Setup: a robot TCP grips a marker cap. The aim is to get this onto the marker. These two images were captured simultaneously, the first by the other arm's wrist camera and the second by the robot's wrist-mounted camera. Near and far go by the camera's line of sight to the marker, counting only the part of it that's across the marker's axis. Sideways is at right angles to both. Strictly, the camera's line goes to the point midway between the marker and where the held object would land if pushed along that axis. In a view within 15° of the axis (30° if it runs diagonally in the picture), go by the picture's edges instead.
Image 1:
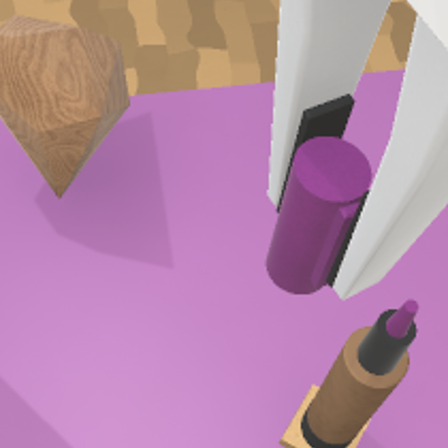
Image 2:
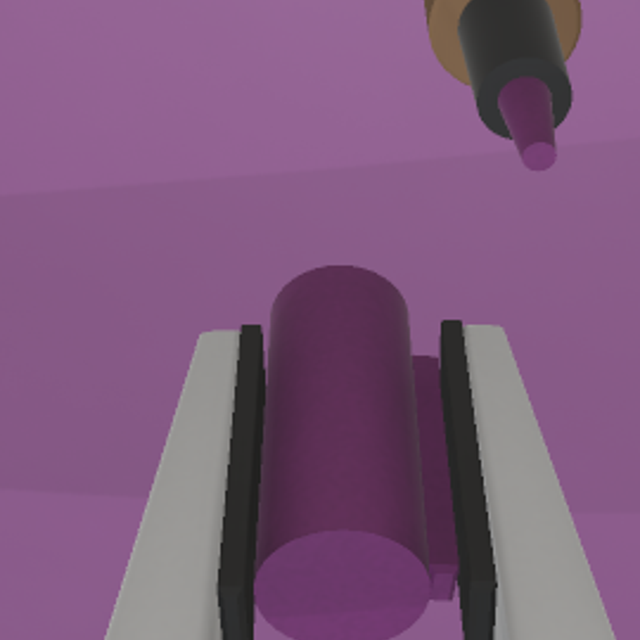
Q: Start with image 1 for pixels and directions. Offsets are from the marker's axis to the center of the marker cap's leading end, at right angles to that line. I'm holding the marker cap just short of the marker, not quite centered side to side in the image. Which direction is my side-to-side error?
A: Leftward.
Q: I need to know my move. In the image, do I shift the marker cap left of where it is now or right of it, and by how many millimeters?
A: Right of it, 26 mm
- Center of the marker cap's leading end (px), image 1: (298, 266)
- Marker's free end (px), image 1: (411, 306)
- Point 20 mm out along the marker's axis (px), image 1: (443, 259)
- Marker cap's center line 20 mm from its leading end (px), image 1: (316, 213)
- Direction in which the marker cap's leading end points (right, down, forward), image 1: [-0.24, 0.40, 0.89]
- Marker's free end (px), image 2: (539, 156)
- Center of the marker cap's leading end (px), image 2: (339, 318)
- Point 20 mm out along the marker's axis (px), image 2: (572, 287)
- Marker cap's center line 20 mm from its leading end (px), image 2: (340, 463)
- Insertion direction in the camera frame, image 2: [-0.01, -0.52, 0.86]
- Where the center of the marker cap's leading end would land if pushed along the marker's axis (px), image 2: (339, 310)
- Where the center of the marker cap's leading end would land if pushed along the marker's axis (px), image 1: (296, 269)
